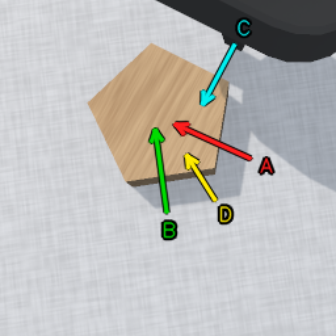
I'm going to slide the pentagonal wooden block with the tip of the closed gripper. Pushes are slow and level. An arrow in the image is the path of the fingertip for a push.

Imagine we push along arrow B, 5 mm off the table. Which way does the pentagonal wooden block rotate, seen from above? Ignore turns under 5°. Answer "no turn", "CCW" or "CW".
CW
